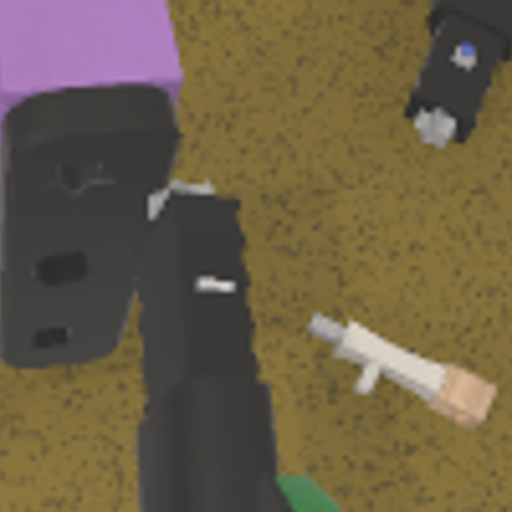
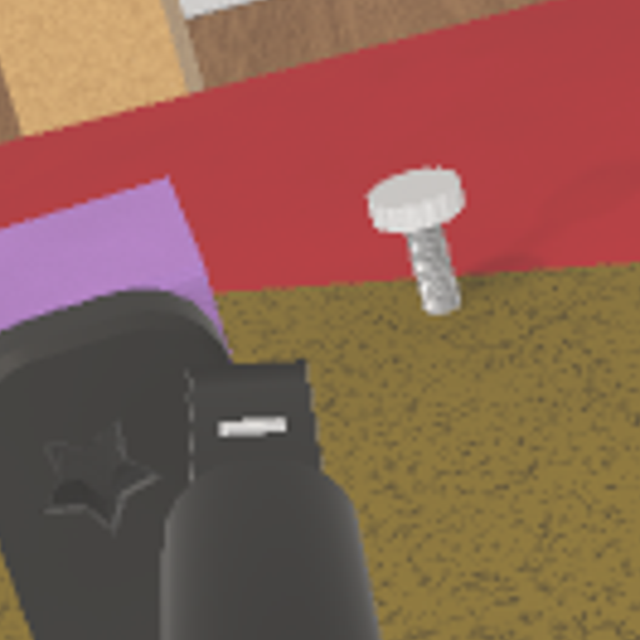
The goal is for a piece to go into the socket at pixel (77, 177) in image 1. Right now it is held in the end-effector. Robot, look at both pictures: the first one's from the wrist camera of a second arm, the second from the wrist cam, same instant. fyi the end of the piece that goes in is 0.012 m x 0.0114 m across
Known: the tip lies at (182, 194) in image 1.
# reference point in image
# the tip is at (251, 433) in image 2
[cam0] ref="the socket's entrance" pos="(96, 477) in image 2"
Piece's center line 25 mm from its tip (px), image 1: (193, 317)
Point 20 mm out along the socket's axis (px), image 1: (94, 276)
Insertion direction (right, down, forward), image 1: [-0.12, -0.90, 0.41]
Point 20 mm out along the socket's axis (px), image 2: (113, 561)
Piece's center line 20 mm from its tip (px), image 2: (257, 508)
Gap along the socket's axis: 6.8 mm
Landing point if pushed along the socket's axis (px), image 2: (241, 408)
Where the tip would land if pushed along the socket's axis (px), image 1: (175, 161)

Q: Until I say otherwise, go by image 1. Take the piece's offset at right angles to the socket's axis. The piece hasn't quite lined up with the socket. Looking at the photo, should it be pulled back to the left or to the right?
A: It should be pulled back to the left.

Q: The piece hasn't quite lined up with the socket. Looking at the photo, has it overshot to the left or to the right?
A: It has overshot to the right.

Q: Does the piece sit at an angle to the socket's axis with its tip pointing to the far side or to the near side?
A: Far side

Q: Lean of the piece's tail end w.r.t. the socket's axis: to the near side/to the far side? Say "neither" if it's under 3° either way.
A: Near side

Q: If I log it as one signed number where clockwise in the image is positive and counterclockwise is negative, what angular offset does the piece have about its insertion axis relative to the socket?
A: 12°

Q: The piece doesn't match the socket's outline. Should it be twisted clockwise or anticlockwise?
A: anticlockwise

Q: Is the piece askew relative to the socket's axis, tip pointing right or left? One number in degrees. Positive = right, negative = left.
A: 5

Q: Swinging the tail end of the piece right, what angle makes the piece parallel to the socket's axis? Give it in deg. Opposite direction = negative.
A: 5

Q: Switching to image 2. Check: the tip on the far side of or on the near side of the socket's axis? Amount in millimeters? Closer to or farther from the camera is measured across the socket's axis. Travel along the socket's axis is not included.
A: 3.1 mm to the near side
